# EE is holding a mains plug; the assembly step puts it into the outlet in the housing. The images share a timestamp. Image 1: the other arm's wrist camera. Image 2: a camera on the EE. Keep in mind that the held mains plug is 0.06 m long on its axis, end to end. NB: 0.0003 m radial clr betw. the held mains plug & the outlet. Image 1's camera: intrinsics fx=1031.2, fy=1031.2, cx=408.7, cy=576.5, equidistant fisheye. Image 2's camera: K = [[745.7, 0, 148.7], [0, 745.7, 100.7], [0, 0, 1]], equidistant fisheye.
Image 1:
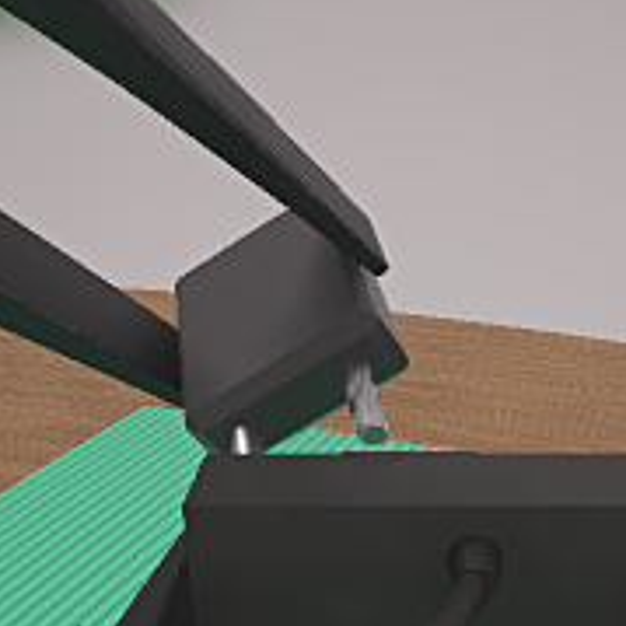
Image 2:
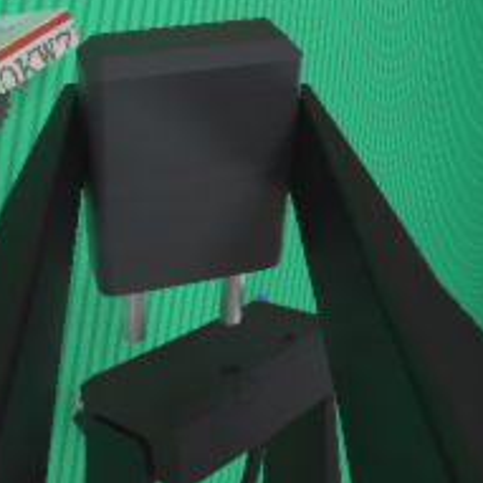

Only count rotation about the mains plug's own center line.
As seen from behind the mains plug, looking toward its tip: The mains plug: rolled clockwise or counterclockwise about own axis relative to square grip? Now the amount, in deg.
counterclockwise, 15°
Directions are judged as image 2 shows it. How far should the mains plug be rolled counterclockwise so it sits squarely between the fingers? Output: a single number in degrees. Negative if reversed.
-15
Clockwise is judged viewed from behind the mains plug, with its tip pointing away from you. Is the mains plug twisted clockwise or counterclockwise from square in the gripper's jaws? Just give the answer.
counterclockwise
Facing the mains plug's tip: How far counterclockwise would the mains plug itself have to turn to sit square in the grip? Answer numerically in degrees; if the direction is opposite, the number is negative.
15
